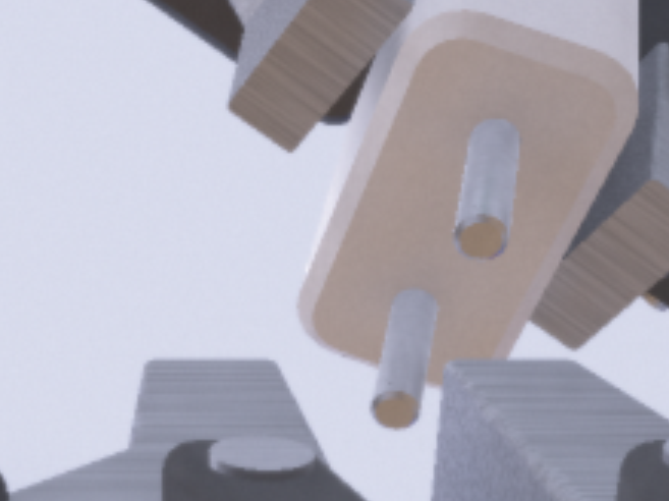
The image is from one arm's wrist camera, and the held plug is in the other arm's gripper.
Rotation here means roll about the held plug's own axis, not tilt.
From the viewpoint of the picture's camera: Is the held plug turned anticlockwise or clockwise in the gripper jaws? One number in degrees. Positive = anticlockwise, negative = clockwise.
17

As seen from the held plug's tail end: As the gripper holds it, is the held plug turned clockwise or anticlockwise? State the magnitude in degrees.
Clockwise, 17 degrees

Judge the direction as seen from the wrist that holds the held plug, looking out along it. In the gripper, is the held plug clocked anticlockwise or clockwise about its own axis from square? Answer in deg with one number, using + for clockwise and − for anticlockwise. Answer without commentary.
17
